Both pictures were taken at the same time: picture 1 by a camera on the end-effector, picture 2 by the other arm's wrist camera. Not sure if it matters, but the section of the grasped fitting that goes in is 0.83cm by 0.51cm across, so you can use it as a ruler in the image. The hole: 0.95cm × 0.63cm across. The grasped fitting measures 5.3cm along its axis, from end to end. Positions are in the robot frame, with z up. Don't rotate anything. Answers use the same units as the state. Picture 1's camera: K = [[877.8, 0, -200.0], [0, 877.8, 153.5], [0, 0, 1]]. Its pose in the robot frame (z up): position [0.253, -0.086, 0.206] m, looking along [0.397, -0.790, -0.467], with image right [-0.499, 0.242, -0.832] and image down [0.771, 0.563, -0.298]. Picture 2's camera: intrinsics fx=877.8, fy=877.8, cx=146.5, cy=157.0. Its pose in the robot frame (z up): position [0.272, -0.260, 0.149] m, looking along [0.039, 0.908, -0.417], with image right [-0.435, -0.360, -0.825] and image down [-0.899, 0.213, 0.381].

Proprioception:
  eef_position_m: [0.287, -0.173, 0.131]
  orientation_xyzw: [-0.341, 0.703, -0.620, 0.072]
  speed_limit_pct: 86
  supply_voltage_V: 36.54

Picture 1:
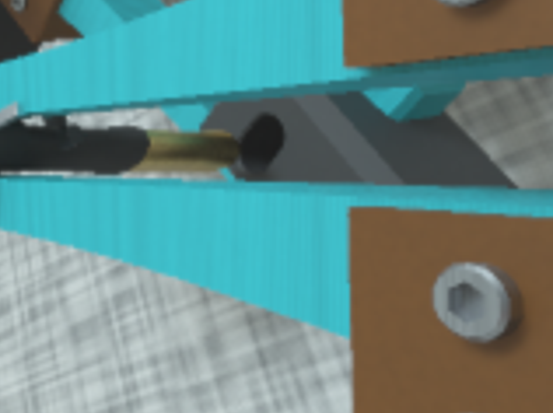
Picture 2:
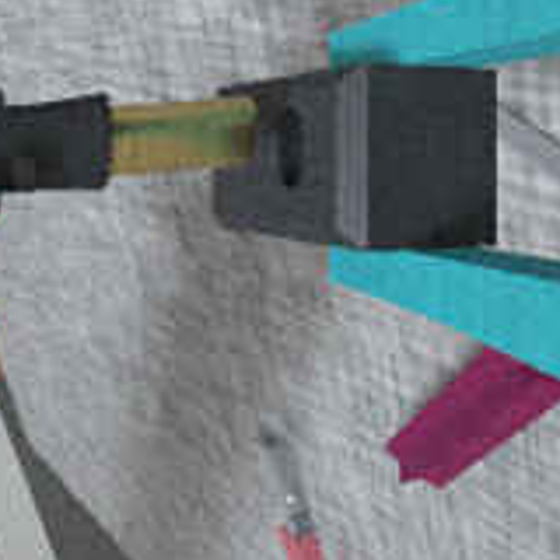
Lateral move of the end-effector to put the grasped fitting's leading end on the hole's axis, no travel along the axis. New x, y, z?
[0.285, -0.172, 0.132]
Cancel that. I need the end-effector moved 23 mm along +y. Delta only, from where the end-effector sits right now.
[0.000, 0.023, 0.000]
